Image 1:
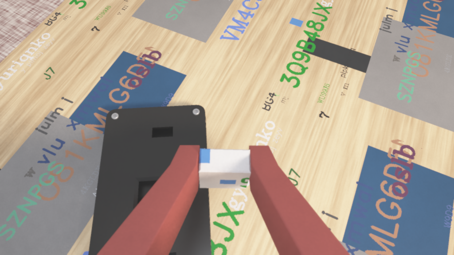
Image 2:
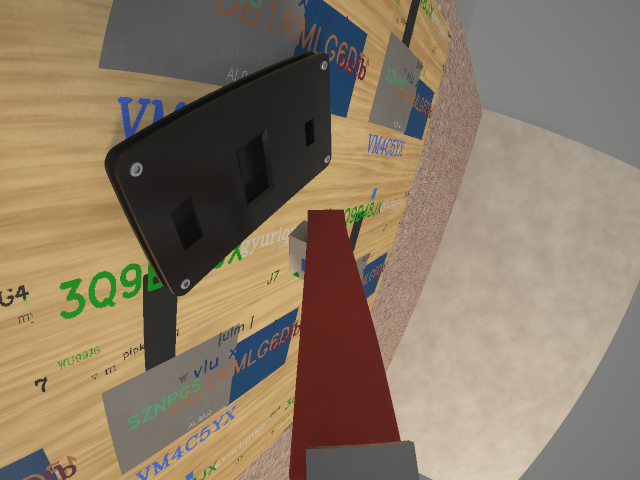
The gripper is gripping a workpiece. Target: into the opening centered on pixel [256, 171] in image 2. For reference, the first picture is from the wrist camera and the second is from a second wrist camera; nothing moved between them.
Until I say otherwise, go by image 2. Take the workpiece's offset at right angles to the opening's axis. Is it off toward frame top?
No
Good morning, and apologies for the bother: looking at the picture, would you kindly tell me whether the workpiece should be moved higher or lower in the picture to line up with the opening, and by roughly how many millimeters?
Higher, by 22.3 mm
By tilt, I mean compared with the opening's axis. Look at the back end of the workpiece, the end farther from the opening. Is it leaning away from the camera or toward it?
Away
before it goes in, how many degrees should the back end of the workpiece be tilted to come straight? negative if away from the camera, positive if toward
+3.8°
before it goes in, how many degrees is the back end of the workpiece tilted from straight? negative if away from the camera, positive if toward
-3.8°
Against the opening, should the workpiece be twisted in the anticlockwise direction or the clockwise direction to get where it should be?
anticlockwise
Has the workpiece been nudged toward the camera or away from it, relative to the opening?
Away from it
